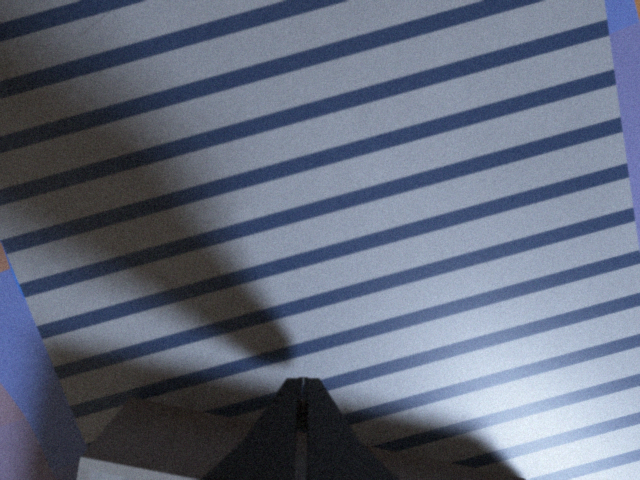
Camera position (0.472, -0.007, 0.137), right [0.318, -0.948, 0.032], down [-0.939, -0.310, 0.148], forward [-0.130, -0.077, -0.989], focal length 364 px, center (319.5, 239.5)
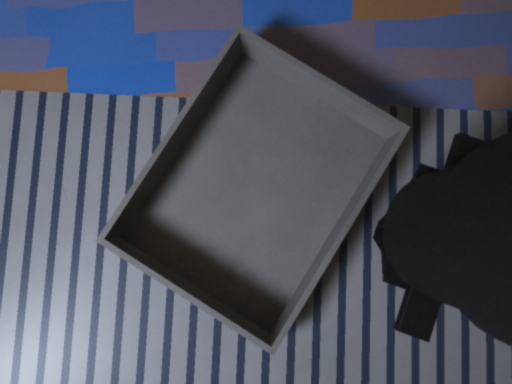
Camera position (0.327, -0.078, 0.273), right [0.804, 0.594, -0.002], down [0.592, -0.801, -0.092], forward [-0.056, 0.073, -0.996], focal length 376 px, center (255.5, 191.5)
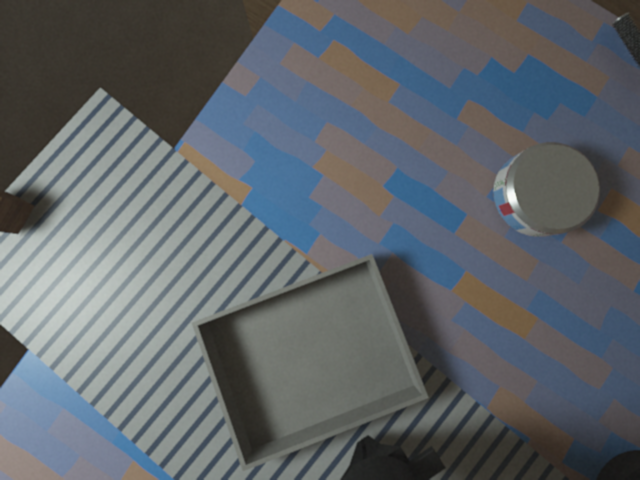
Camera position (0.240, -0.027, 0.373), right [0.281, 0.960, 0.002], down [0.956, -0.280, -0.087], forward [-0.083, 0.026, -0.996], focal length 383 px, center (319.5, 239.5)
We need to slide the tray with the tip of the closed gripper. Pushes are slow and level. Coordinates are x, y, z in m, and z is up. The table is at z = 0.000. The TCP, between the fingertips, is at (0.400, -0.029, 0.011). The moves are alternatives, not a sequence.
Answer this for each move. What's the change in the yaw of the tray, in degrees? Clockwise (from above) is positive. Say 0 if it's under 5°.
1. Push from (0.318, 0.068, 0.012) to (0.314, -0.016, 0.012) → 0
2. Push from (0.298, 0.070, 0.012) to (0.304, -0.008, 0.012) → 0
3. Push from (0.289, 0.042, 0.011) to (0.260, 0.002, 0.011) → -19
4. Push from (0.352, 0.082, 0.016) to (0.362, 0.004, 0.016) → 12
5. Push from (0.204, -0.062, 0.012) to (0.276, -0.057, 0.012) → 0
